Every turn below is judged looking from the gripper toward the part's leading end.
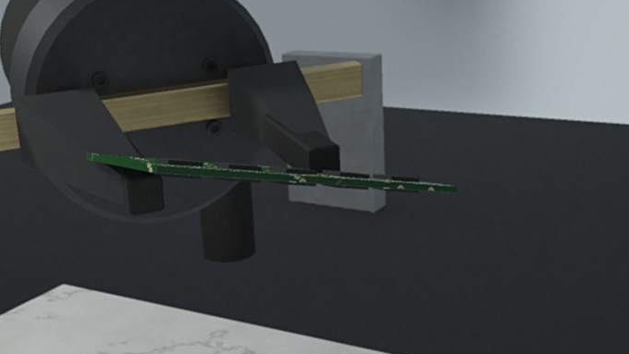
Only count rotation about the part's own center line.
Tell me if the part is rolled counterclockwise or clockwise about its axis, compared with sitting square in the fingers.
counterclockwise
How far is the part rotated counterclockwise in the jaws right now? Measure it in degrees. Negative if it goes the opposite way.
13
